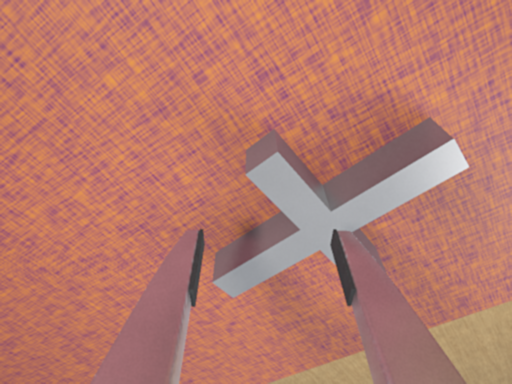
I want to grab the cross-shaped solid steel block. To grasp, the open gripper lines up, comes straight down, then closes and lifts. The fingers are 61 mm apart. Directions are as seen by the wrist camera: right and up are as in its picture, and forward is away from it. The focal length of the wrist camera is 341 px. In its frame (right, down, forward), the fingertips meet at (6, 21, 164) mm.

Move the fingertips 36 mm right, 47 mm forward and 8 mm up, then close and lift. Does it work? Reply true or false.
true
